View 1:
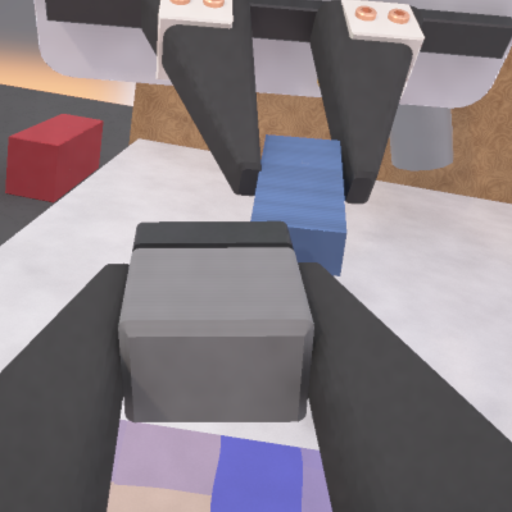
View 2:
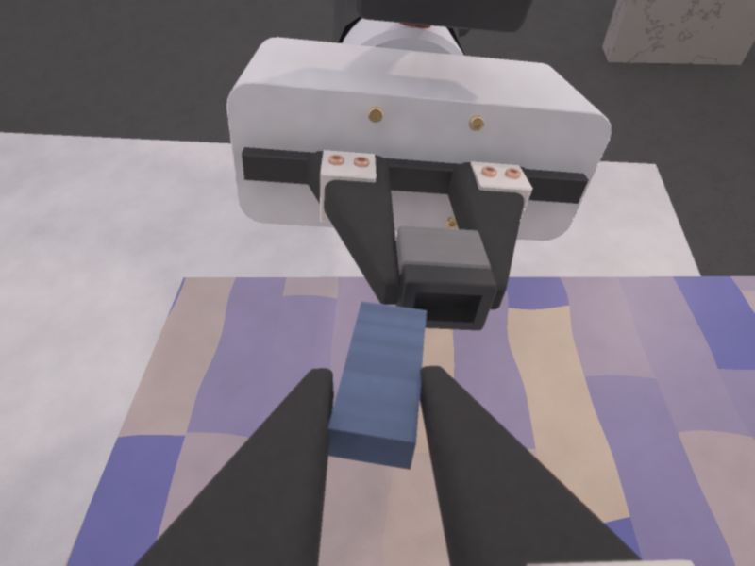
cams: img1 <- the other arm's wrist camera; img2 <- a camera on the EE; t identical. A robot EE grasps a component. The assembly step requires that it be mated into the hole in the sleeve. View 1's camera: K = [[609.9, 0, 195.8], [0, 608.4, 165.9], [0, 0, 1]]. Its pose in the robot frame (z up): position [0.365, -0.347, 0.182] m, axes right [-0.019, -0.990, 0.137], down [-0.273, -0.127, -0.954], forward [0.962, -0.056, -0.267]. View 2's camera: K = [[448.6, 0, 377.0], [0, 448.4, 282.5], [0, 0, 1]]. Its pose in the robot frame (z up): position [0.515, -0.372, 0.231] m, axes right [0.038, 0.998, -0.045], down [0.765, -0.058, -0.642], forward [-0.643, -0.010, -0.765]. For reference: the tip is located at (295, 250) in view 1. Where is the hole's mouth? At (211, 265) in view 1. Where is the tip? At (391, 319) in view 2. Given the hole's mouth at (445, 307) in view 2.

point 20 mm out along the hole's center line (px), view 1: (209, 203)
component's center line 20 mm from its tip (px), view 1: (298, 188)
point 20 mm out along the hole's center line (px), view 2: (459, 374)
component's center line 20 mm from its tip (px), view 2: (380, 386)
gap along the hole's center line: 4.5 mm
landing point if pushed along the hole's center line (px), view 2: (390, 306)
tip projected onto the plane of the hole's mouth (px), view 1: (299, 266)
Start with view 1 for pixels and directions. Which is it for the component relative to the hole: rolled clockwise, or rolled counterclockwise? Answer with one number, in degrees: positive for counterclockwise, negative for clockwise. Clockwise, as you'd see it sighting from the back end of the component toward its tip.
1
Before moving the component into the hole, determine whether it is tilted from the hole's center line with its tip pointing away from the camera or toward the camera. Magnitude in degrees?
1° away
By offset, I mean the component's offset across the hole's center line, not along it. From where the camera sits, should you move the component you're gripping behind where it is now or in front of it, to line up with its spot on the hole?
In front
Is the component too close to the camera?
No.
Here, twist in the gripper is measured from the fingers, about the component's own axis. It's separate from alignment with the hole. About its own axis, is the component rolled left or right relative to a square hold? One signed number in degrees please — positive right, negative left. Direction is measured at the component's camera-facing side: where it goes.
-4
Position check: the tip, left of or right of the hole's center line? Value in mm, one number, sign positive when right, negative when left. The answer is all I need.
13.2
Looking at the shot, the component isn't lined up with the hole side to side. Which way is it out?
Right
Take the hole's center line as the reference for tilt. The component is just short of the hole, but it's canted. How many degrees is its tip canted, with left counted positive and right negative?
+10°
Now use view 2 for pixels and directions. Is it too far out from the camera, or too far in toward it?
Too far in toward the camera, 3.2 mm.
